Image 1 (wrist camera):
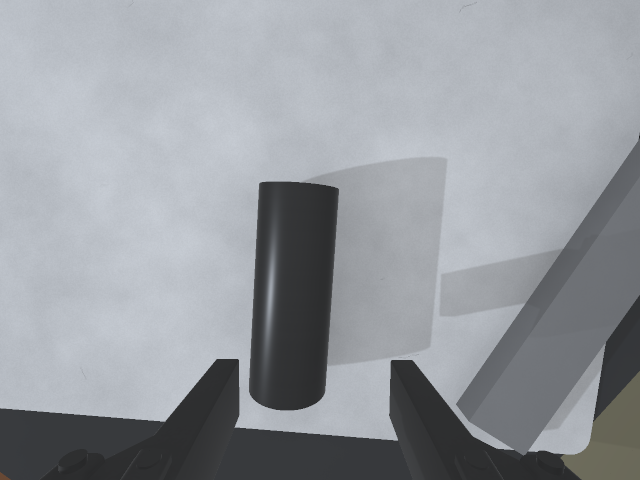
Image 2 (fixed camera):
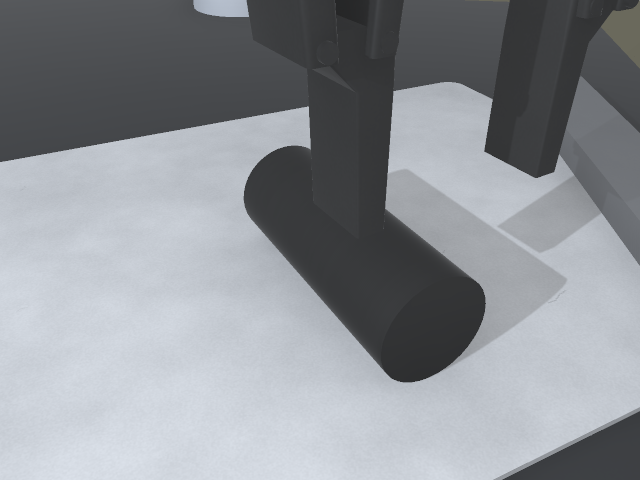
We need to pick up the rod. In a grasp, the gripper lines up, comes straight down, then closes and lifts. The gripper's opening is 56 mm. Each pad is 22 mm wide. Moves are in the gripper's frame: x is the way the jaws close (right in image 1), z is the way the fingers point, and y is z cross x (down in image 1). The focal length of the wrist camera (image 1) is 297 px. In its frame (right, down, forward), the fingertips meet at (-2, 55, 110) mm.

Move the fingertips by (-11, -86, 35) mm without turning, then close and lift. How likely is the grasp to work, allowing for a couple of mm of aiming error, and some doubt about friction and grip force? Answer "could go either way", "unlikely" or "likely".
could go either way

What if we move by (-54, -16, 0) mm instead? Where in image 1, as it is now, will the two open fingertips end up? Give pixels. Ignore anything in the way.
(91, 346) and (245, 347)

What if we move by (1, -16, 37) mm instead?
(260, 313) and (373, 314)

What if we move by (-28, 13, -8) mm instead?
(150, 437) and (313, 437)

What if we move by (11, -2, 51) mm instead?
(283, 331) and (386, 331)

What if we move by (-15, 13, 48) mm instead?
(234, 359) and (339, 360)

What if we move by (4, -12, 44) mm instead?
(268, 317) and (376, 318)

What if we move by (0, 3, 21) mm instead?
(251, 368) and (378, 369)

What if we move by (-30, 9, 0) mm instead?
(157, 410) and (308, 411)
